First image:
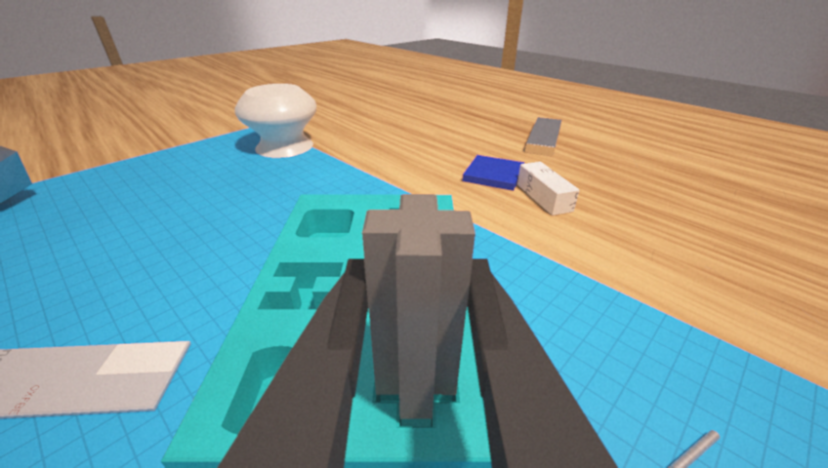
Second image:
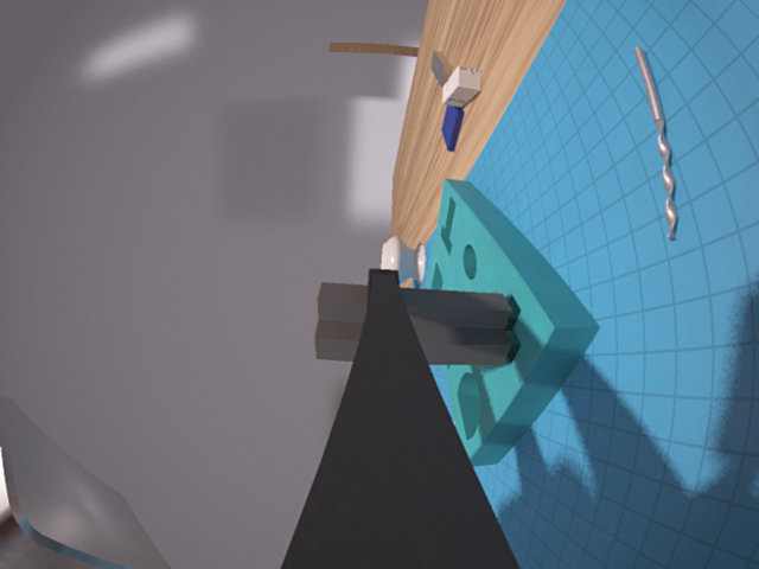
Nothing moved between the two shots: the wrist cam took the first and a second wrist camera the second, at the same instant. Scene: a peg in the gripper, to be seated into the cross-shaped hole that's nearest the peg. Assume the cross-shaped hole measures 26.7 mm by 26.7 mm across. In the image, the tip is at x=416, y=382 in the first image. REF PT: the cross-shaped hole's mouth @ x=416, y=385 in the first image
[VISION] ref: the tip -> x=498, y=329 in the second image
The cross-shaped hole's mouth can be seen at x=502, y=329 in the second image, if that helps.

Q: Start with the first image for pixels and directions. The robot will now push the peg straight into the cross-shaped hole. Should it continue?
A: Yes. It's lined up and straight, so push it straight in.
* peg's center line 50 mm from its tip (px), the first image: x=418, y=267
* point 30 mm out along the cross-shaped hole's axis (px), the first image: x=415, y=325
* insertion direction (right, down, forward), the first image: [0.00, 0.82, 0.57]
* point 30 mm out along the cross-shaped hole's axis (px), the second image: x=425, y=328
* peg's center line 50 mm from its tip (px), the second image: x=362, y=324
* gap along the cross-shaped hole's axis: 2 mm
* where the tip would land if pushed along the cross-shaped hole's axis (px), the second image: x=502, y=329
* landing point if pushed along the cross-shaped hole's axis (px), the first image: x=416, y=386
